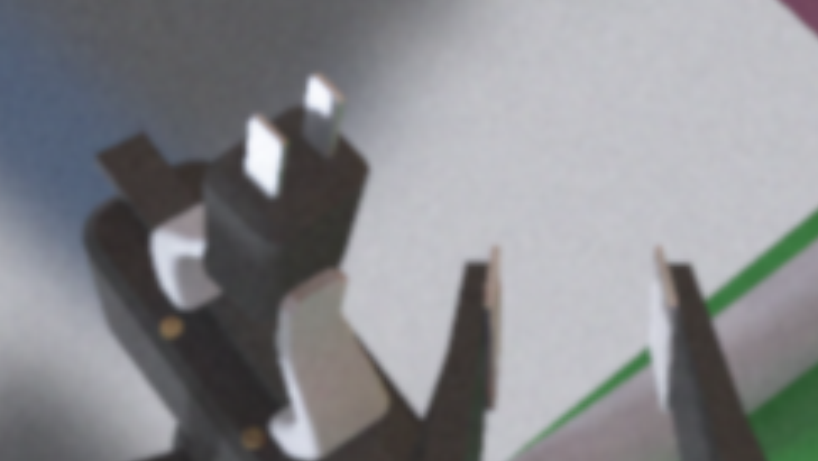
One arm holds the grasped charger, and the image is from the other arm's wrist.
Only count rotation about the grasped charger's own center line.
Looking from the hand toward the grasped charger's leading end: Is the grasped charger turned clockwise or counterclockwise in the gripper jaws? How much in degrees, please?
8.4° clockwise
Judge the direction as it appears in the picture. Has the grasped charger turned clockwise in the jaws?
No
